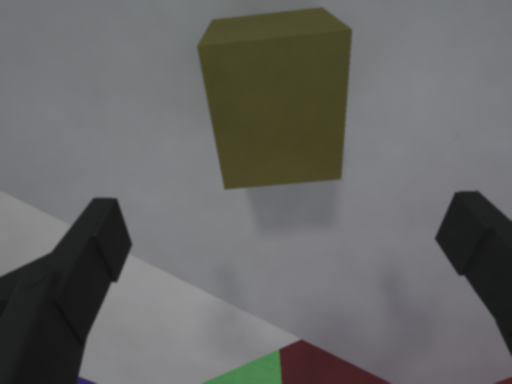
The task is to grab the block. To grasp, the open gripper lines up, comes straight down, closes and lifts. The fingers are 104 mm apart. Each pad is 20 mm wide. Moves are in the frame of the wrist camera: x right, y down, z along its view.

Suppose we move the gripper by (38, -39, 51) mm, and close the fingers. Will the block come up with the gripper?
No

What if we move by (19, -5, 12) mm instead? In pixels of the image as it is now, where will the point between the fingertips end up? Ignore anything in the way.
(333, 202)

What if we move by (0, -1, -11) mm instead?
(288, 219)
